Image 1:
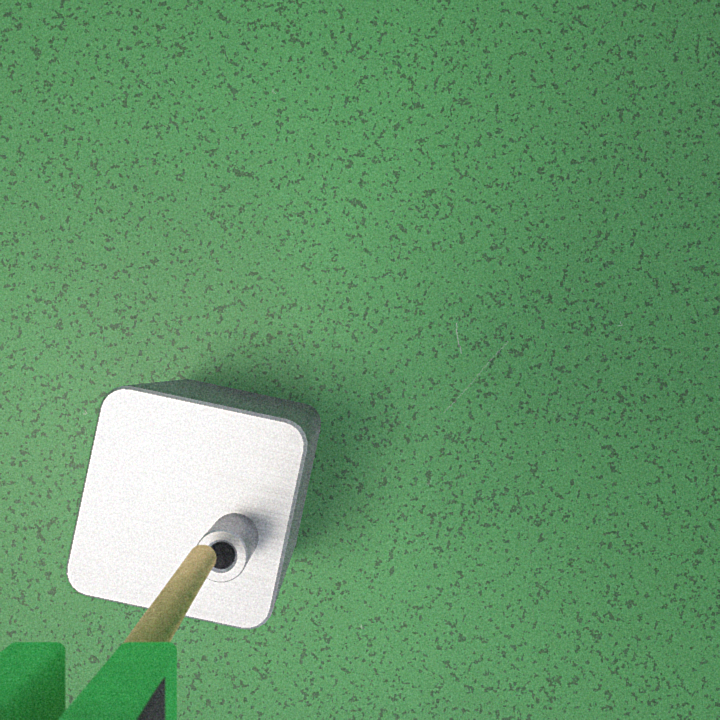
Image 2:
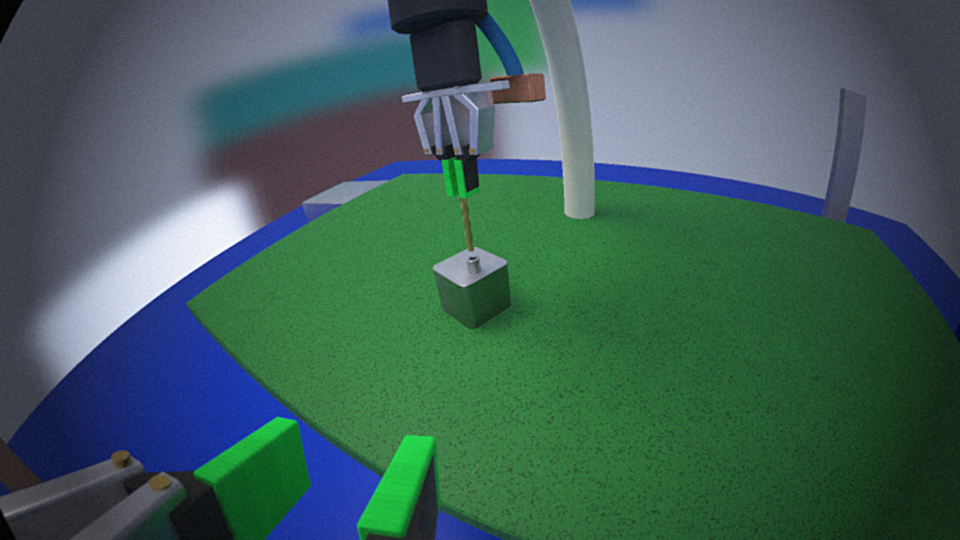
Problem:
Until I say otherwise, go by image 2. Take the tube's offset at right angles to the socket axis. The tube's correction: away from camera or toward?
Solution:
Toward the camera.
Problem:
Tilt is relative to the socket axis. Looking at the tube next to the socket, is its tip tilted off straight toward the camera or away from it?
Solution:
Its tip is tilted off away from the camera.
